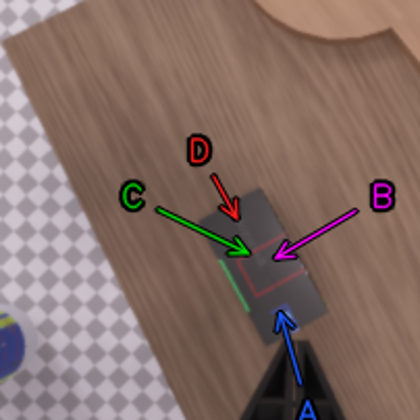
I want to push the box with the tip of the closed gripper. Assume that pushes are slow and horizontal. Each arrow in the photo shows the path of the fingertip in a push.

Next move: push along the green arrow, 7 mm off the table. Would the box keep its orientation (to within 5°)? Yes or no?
No
